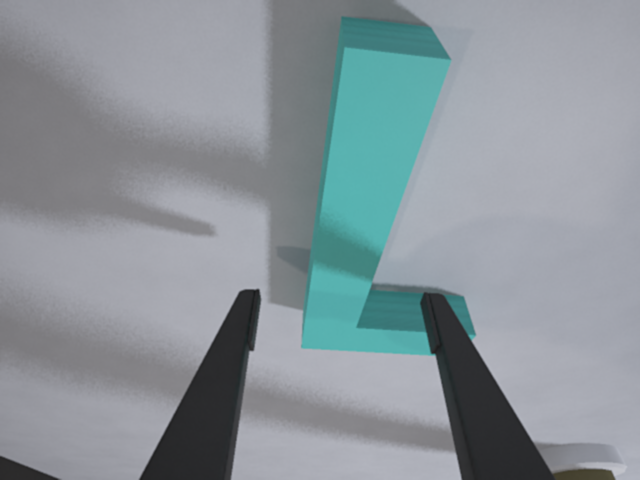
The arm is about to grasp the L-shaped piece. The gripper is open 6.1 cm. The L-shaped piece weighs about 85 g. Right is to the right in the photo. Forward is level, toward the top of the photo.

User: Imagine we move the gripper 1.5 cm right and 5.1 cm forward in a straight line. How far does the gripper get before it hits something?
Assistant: All the way
